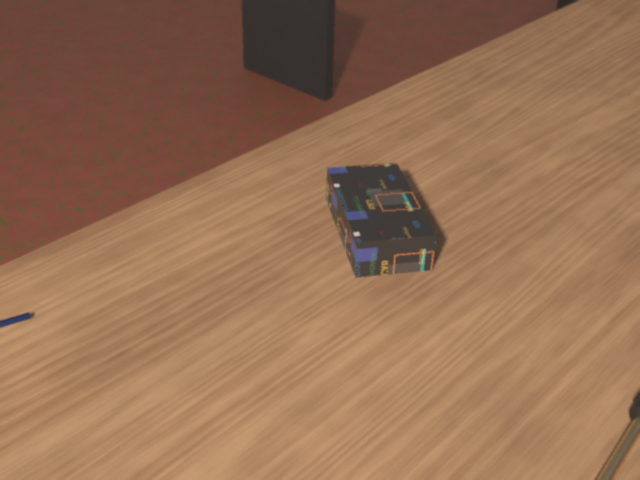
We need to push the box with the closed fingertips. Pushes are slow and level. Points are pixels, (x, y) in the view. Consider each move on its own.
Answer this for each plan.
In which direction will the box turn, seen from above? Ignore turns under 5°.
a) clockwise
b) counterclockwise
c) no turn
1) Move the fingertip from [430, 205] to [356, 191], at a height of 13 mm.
b
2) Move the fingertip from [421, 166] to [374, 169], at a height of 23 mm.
b
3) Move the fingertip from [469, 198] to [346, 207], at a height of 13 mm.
b
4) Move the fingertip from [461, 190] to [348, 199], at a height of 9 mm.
b
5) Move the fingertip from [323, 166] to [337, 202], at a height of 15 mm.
b
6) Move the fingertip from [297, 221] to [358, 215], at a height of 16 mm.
c
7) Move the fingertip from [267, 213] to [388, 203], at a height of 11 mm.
a
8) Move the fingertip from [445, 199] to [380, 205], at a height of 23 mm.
c
